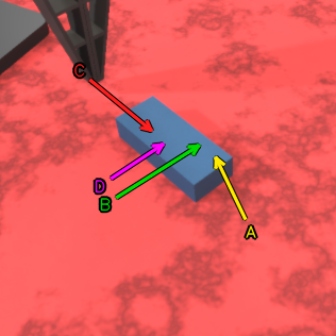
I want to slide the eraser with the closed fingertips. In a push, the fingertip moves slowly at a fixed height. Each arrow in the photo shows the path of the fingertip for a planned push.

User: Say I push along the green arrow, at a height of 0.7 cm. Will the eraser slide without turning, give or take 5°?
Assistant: No
